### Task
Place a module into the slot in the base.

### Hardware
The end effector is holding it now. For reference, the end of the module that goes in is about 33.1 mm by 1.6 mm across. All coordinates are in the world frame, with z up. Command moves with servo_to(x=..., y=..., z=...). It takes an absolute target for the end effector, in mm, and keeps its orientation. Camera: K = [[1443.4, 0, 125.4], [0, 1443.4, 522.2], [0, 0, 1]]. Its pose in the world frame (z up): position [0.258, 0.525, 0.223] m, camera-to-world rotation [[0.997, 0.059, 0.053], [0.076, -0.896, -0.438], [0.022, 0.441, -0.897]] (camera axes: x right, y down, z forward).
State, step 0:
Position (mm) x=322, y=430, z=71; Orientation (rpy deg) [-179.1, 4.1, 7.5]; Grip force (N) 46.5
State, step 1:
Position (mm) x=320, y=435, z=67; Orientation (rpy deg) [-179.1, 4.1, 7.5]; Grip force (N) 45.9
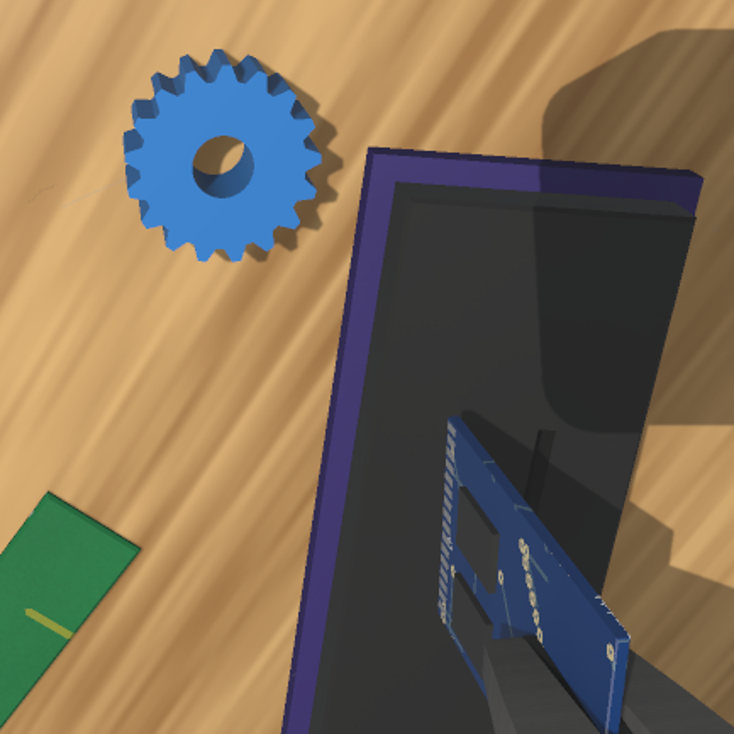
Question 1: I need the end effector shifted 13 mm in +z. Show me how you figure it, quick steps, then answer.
Now at x=320, y=435, z=67
Move by x=0, y=0, z=13
x: 320 + 0 = 320
y: 435 + 0 = 435
z: 67 + 13 = 80
So: servo_to(x=320, y=435, z=80)
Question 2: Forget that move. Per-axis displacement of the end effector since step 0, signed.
x=-2, y=5, z=-4
